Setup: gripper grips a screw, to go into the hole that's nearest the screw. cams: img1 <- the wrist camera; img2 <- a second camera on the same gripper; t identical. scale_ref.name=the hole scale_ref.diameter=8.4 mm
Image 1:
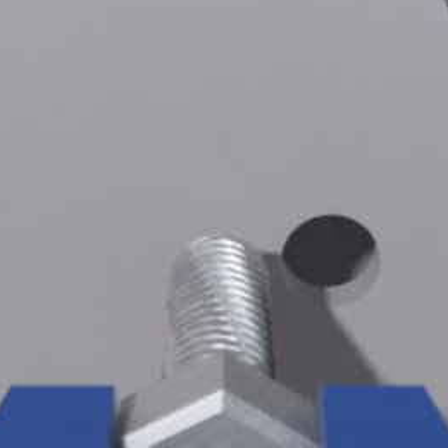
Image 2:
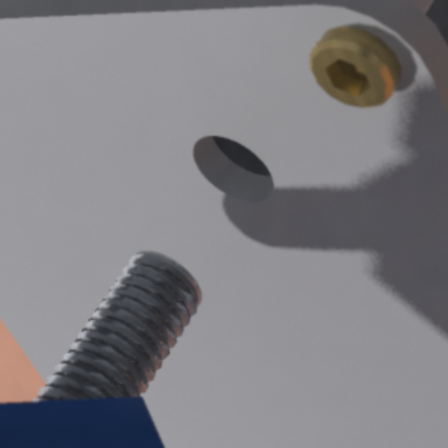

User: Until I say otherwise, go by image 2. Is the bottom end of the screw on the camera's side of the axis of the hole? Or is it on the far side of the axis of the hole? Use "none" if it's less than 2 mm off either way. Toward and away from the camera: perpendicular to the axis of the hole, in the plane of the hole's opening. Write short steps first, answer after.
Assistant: Image 2: tip at (168, 277), hole at (232, 169)
Image 1: tip at (218, 278), hole at (330, 261)
Let g be the gap along the axis, d the offset away from image 2's camera, and s the offset to the right in image 2
s ≈ 0.6 mm
In image 2 it looks 12.0 mm out along the axis: 0.83 g + 0.56 d = 12.0
In image 1 it looks -8.9 mm across the axis (right is positive): -0.89 d - 0.46 s = -8.9
Solving: g = 7.9 mm, d = 9.7 mm
So: Far side
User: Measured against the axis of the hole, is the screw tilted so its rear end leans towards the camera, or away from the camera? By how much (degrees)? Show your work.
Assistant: If it were straight, the screw would be seen about 62° from end-on
It's seen about 62° from end-on
Its rear end leans 62 - 62 = 0°
So: 0 degrees
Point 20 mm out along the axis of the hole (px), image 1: (350, 391)
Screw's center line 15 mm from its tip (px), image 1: (218, 381)
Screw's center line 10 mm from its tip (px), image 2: (113, 360)
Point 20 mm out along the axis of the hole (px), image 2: (121, 336)
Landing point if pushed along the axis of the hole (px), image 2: (207, 218)
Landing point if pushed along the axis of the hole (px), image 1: (219, 233)
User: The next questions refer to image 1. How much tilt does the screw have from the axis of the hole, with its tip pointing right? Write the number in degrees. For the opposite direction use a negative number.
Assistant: 0
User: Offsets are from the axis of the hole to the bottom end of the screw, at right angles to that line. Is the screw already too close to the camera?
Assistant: Yes
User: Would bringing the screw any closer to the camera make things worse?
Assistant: Yes
